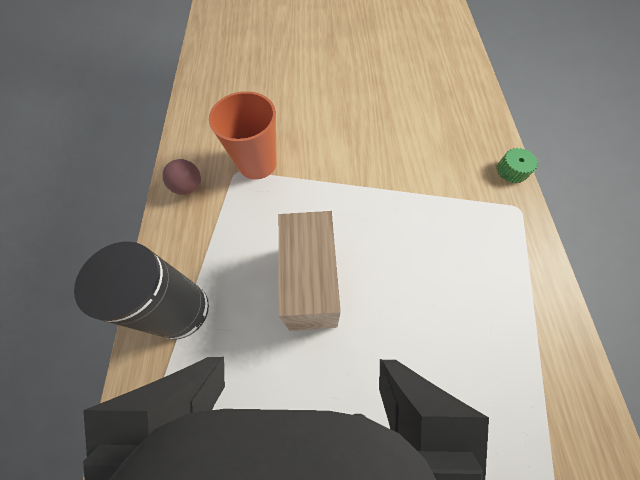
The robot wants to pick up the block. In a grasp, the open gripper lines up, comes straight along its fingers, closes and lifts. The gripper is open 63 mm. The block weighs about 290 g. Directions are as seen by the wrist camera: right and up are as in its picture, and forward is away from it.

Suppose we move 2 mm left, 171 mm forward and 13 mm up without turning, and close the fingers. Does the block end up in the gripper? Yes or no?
Yes

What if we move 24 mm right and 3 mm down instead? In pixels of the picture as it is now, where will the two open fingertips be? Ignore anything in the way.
(284, 378) and (439, 380)

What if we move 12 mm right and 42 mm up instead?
(253, 269) and (408, 270)

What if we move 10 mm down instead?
(224, 396) and (379, 398)

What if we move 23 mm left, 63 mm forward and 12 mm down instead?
(218, 346) and (320, 348)

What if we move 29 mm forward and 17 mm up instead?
(242, 313) and (367, 314)

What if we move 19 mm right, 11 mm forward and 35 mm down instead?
(274, 440) and (417, 443)

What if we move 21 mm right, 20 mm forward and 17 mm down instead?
(281, 390) and (415, 392)
